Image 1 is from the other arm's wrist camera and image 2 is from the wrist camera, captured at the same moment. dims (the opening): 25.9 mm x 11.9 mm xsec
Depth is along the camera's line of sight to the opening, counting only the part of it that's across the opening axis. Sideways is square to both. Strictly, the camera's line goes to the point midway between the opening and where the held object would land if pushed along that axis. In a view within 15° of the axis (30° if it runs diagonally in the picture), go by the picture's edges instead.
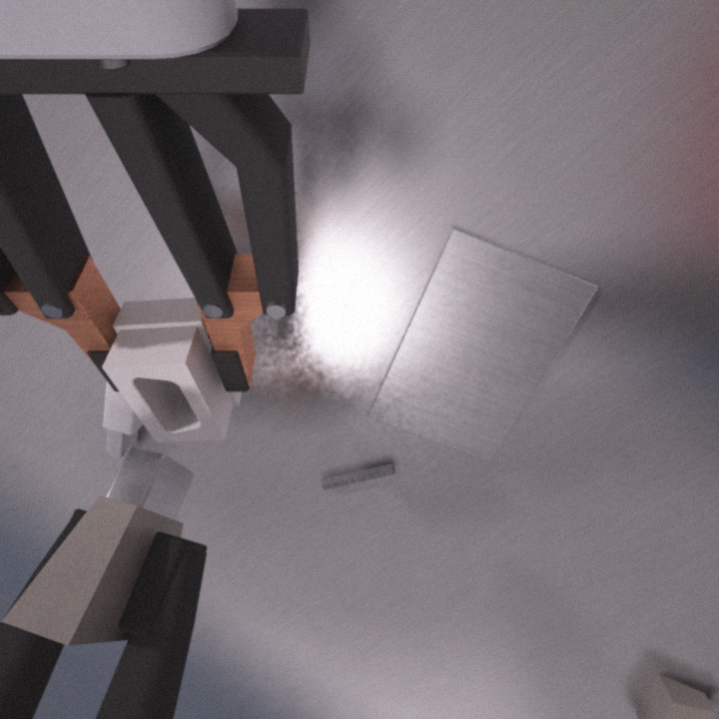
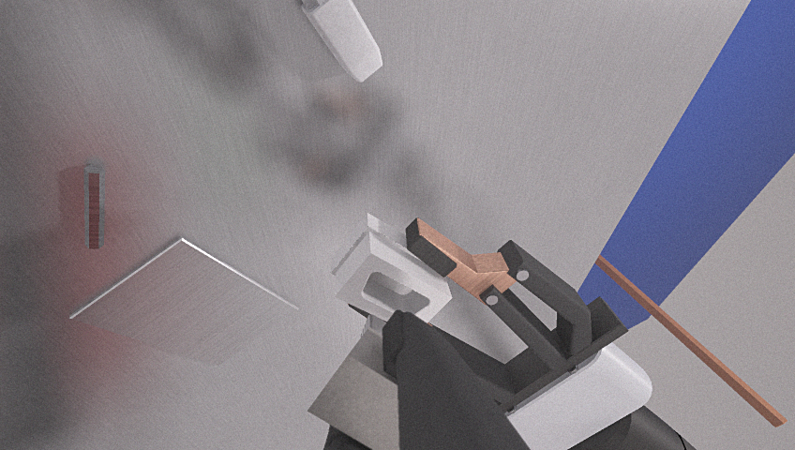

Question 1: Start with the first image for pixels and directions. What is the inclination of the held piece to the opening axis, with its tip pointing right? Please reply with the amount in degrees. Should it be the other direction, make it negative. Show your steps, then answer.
Tip at [166, 461]
30 mm back along its center line: [112, 585]
If it were straight, that would be at [128, 583]
The difference has a component of 15.3 px left
At about 4.74 px/mm, that's 15.3 / 4.74 = 3.2 mm
Its back end leans asin(3.2 / 30) = 6° that way, so its tip points right
So: 6
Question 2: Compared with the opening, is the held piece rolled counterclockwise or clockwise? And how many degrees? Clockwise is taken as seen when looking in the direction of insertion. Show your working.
Across its tip, its midline runs from [152, 457] to [180, 464]
Matched to the opening, that would run from [152, 457] to [180, 464]
So it's rolled about 0°
So: 0°
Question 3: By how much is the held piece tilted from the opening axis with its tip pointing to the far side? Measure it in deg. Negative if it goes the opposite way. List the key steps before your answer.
If it were straight, the held piece would be seen about 62° from end-on
It's seen about 82° from end-on
Its back end leans 82 - 62 = 20° to the far side, so its tip points to the near side
So: -20
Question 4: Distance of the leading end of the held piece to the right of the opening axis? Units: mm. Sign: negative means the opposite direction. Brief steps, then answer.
Tip at [166, 461], opening at [169, 406]
Gap along the axis ≈ 17.5 mm
Pushed straight in, it lands at [182, 406]
Its miss has a component of 12.9 px right
Scale that way ≈ 3.71 px/mm
Offset = 12.9 / 3.71 = 3.5 mm
So: 3.5
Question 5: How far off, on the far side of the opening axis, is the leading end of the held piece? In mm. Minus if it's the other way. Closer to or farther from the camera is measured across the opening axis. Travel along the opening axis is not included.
-1.8
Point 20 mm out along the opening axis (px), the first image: [148, 470]
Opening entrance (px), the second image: [394, 297]
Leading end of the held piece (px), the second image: [391, 341]
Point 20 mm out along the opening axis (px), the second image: [400, 340]
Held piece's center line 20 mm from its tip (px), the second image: [394, 376]
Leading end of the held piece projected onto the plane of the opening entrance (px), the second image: [387, 304]
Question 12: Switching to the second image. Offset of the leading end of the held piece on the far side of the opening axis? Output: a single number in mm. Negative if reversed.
2.8
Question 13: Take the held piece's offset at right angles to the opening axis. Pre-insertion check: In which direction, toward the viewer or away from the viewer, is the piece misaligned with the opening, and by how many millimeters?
Away from the viewer, 2.8 mm
